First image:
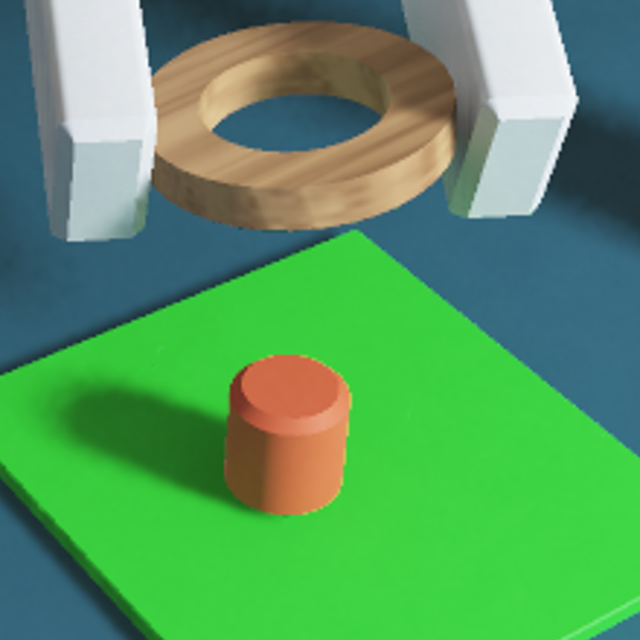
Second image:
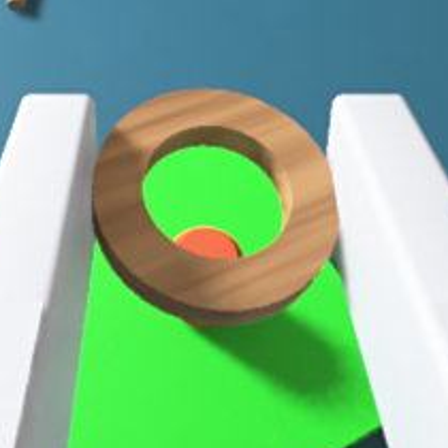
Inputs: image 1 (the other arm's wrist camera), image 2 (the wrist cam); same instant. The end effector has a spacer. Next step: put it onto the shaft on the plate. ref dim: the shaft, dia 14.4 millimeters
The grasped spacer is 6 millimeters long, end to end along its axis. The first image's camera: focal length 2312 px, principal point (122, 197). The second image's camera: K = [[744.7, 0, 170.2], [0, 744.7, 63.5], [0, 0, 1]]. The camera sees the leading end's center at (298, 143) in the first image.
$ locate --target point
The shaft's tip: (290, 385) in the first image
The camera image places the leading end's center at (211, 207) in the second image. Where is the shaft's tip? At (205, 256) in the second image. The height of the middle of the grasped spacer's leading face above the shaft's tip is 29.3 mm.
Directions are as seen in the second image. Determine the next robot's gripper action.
Swing the spacer's top 7 degrees left and 3 degrees away from the camera, pivoting on its leading end. Shift the spacer 8.1 mm away from the camera. Then push it straight on.
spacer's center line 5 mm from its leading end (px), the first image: (295, 105)
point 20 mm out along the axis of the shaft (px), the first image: (302, 251)
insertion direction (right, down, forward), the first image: [-0.02, 0.81, 0.59]
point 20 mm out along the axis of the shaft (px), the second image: (209, 196)
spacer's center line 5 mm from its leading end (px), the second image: (216, 190)
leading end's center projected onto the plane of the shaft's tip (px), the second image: (204, 298)
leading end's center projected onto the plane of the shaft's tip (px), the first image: (281, 341)
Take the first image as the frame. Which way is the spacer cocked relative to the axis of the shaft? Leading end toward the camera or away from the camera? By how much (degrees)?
2 degrees toward
